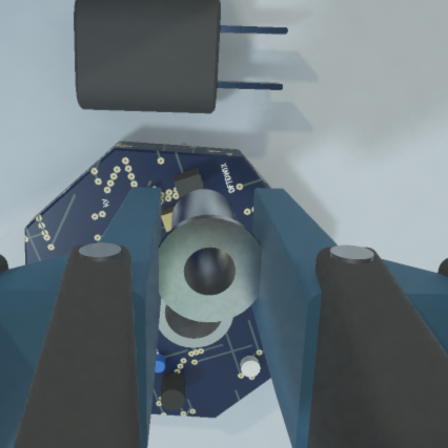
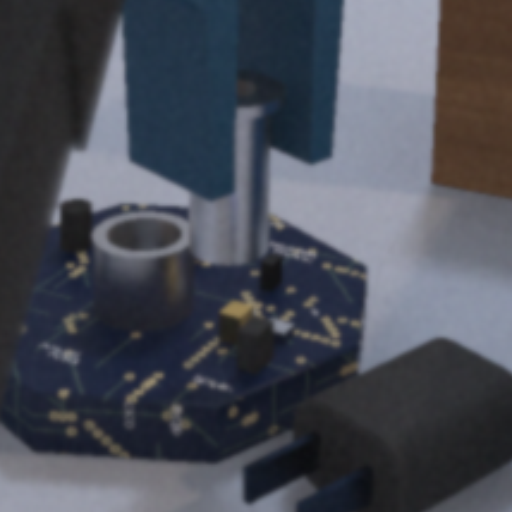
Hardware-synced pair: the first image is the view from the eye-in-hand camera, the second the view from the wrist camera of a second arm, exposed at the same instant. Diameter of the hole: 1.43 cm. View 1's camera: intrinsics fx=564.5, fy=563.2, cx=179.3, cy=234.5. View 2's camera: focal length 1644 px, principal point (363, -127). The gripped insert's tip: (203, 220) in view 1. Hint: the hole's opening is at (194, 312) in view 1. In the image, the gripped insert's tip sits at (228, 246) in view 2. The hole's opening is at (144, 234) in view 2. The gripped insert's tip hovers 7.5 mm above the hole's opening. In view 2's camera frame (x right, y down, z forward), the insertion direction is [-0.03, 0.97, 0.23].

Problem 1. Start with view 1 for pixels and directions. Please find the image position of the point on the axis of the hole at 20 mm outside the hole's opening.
(195, 355)
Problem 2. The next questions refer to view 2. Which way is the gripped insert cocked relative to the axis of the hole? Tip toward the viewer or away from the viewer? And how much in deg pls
0°
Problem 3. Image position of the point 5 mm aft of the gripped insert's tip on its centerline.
(229, 220)
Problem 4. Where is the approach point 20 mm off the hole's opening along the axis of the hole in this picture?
(144, 134)
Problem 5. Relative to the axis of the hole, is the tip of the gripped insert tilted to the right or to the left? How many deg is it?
0°
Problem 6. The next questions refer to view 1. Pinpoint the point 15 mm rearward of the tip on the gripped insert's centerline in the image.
(206, 243)
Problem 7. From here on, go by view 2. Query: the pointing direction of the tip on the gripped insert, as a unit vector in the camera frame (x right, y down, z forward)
[-0.03, 0.97, 0.23]
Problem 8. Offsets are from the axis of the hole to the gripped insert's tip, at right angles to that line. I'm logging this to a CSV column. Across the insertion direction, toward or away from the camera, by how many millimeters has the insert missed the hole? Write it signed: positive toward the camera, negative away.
21
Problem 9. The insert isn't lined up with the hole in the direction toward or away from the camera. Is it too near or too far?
Too near
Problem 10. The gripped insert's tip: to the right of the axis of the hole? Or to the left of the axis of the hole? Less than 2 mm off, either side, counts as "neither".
Right
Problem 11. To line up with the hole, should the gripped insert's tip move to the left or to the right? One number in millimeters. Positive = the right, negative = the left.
-15
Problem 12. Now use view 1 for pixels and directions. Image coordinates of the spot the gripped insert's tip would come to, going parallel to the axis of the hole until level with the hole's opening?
(202, 211)
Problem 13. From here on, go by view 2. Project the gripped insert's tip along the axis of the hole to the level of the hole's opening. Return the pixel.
(228, 285)
